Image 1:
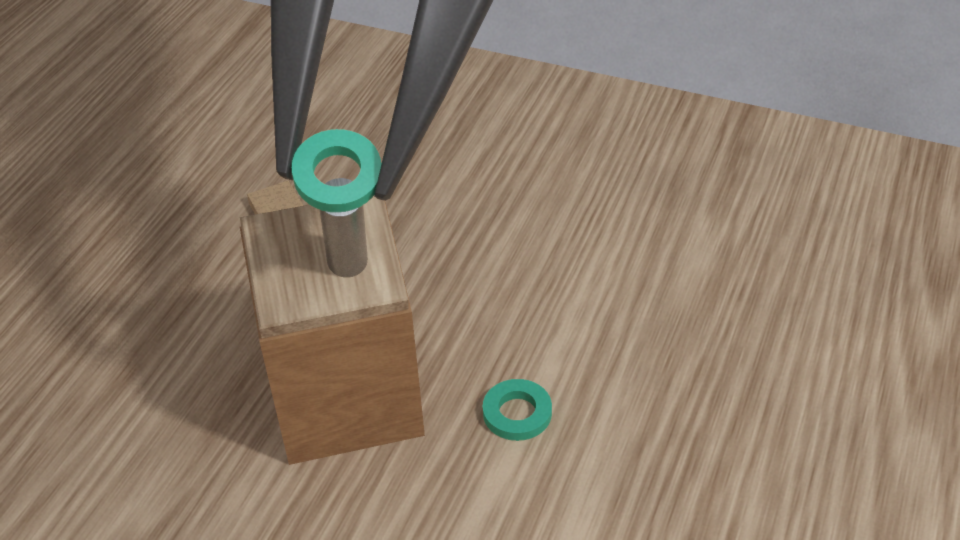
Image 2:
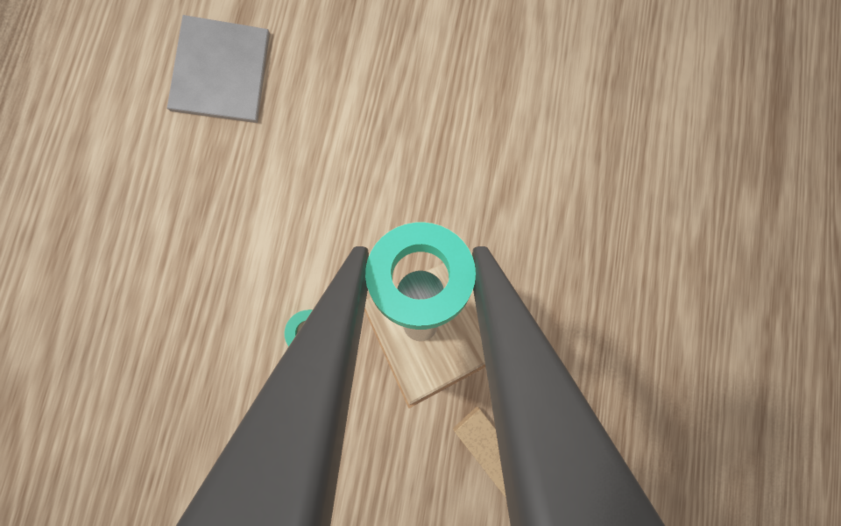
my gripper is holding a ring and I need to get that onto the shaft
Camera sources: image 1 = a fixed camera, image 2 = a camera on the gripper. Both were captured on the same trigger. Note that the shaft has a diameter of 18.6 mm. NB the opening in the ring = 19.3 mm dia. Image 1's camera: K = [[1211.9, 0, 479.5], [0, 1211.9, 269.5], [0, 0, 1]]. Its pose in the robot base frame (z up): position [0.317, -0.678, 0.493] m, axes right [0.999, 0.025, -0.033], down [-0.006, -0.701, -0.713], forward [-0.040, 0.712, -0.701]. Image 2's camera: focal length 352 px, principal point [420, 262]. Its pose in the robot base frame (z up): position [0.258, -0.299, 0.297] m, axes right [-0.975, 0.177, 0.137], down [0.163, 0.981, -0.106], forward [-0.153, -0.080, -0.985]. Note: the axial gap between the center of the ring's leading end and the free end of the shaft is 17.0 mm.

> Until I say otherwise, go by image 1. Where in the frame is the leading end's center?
[337, 175]
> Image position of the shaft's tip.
[340, 196]
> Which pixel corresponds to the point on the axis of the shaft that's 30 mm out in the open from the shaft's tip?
[335, 157]
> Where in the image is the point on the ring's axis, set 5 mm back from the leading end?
[336, 168]
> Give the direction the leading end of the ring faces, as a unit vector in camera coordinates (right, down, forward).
[-0.05, 0.47, 0.88]
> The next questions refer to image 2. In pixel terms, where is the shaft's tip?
[420, 293]
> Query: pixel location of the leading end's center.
[420, 277]
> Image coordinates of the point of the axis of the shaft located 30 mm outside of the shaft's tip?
[420, 263]
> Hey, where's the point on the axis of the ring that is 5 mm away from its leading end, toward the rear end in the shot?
[420, 272]
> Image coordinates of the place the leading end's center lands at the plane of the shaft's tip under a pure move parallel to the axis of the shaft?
[420, 292]
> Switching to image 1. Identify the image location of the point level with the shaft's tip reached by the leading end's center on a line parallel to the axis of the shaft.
[340, 197]
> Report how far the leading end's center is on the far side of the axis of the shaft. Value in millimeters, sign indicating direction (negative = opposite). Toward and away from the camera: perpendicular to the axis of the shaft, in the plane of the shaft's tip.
-0.1
